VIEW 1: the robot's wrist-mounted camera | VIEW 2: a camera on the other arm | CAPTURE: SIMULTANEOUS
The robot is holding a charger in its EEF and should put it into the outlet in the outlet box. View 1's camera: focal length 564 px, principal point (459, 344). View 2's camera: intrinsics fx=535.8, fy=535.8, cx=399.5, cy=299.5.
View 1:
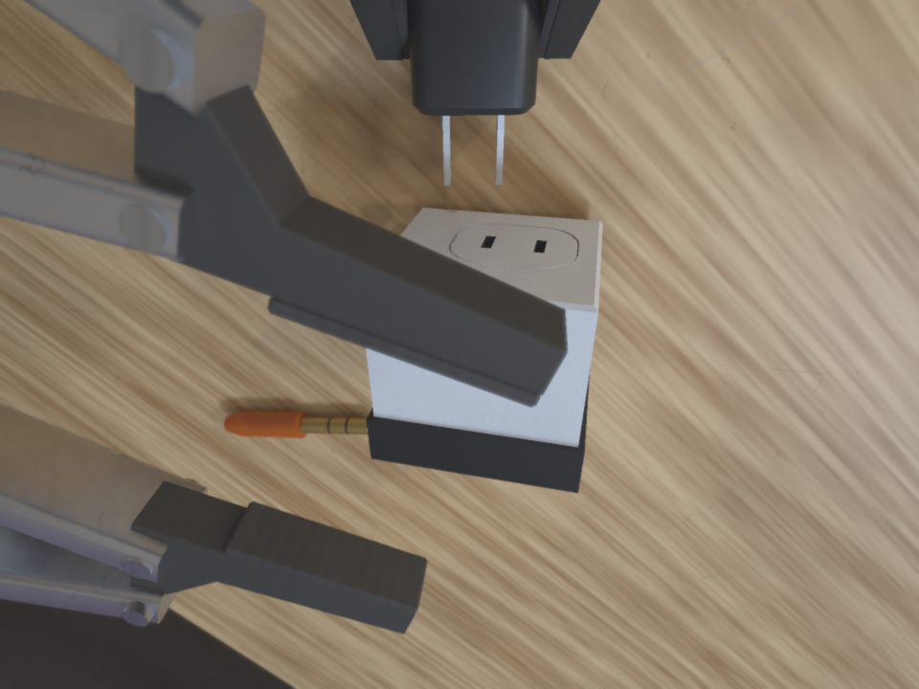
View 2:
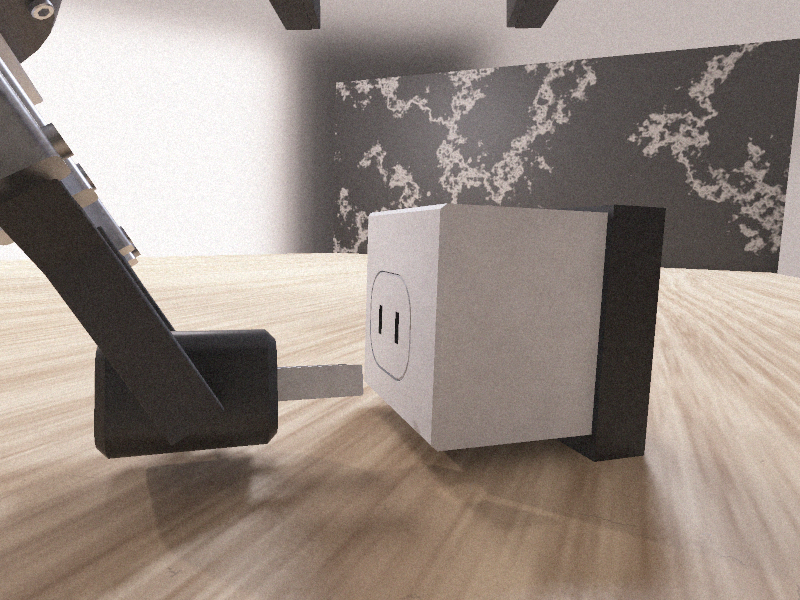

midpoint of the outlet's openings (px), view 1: (514, 244)
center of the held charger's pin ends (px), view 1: (472, 182)
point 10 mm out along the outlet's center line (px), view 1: (516, 204)
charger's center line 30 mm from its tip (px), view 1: (473, 47)
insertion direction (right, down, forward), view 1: [0.01, 0.83, 0.56]
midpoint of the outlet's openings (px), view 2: (388, 323)
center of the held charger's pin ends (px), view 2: (354, 378)
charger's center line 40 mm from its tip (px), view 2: (151, 390)
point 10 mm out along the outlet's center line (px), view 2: (348, 324)
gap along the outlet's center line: 11.4 mm
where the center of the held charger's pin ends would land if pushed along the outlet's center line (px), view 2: (404, 375)
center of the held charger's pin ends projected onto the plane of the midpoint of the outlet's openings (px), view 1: (472, 225)
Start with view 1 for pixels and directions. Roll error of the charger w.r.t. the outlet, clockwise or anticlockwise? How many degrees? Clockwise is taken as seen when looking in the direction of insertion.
anticlockwise, 13°
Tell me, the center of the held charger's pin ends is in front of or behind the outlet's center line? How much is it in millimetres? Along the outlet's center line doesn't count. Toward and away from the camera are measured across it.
behind, 11.7 mm
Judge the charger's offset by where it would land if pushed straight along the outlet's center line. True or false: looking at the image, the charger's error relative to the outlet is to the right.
False
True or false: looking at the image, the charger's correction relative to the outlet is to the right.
True
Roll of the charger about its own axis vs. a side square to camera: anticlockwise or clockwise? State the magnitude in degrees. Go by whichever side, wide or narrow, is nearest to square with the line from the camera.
anticlockwise, 1°
